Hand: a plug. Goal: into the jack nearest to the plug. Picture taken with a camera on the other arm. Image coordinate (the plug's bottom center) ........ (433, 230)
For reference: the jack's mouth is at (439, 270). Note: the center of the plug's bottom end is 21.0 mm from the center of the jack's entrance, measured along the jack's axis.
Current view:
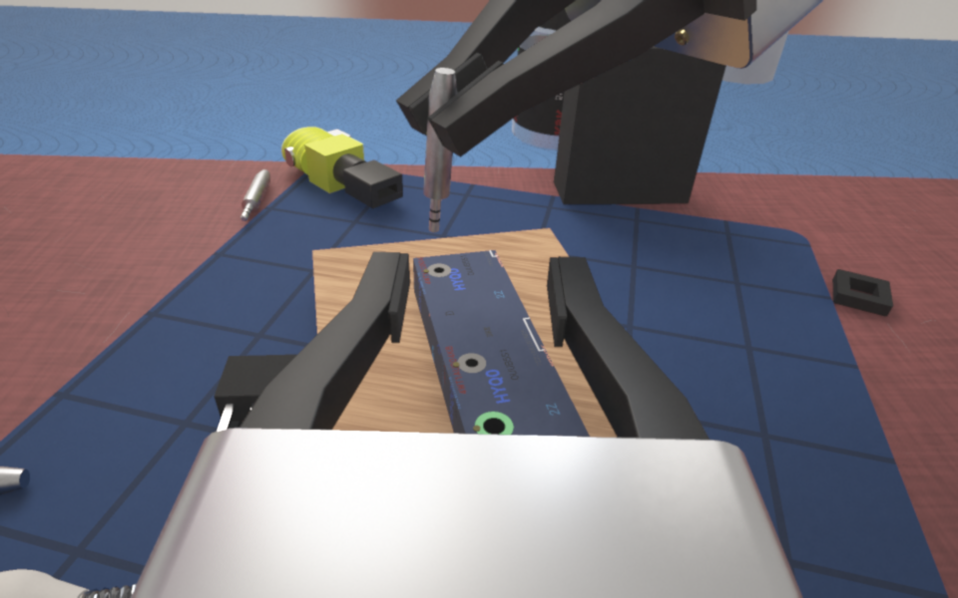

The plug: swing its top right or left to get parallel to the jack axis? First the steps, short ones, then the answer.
Bottom at (433, 230)
50 mm back along its center line: (444, 80)
If it were straight, that would be at (433, 79)
The difference has a component of 11.6 px right
At about 3.49 px/mm, that's 11.6 / 3.49 = 3.3 mm
Its top leans asin(3.3 / 50) = 4° that way, so its bottom points left
Final answer: Left
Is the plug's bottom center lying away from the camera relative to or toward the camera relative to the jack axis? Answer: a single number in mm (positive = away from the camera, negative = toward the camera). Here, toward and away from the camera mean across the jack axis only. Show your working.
Bottom at (433, 230), jack at (439, 270)
Gap along the axis ≈ 21.0 mm
Pushed straight in, it lands at (434, 281)
Its miss has a component of 11.5 px toward the camera
Scale that way ≈ 1.56 px/mm
Offset = 11.5 / 1.56 = 7.4 mm
Final answer: -7.4
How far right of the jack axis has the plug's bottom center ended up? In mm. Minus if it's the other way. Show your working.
Bottom at (433, 230), jack at (439, 270)
Gap along the axis ≈ 21.0 mm
Pushed straight in, it lands at (434, 281)
Its miss has a component of 5.1 px left
Scale that way ≈ 2.77 px/mm
Offset = 5.1 / 2.77 = 1.8 mm
Final answer: -1.8
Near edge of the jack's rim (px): (439, 273)
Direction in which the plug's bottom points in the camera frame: [-0.11, 0.79, 0.60]
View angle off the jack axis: 56°
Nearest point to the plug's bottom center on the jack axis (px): (439, 220)
